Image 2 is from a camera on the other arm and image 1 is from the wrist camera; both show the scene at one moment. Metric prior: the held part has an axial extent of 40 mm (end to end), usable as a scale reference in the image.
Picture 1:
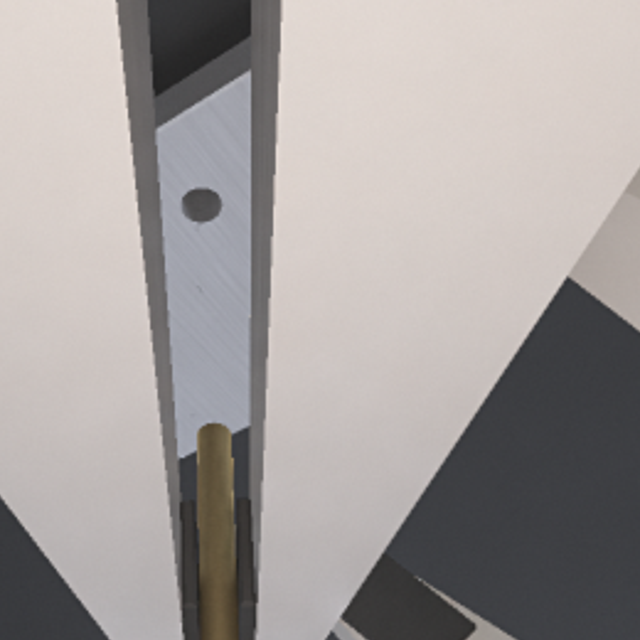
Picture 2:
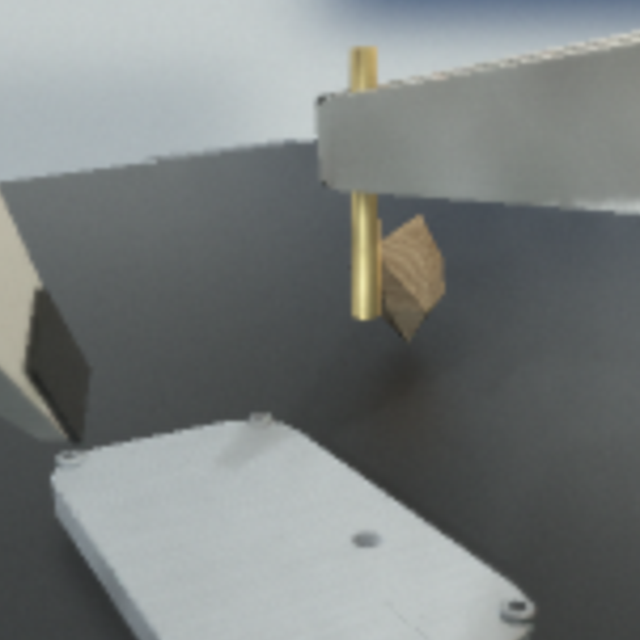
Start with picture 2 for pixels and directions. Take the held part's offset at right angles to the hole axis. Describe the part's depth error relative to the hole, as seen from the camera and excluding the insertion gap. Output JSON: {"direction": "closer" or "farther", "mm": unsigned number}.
{"direction": "closer", "mm": 0.7}
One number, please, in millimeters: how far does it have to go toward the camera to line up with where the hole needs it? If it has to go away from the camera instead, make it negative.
-0.7 mm
